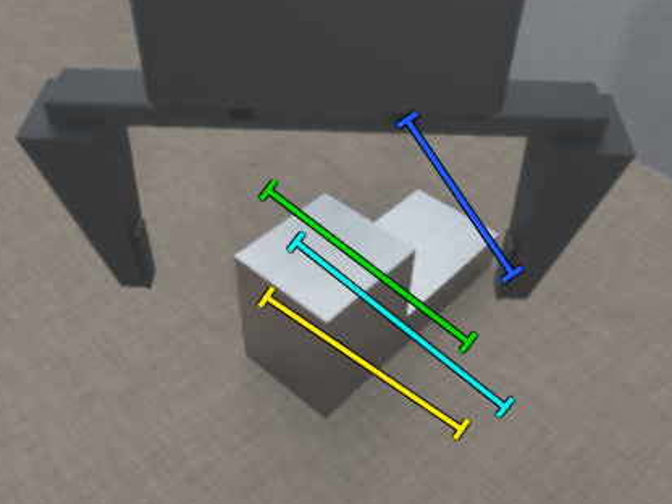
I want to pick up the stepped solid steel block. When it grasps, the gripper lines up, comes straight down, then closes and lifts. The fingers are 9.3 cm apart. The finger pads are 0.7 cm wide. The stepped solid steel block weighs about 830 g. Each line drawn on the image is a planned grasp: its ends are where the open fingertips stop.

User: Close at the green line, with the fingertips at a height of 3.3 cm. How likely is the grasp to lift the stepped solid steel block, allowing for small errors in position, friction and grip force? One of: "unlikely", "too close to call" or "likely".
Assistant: likely
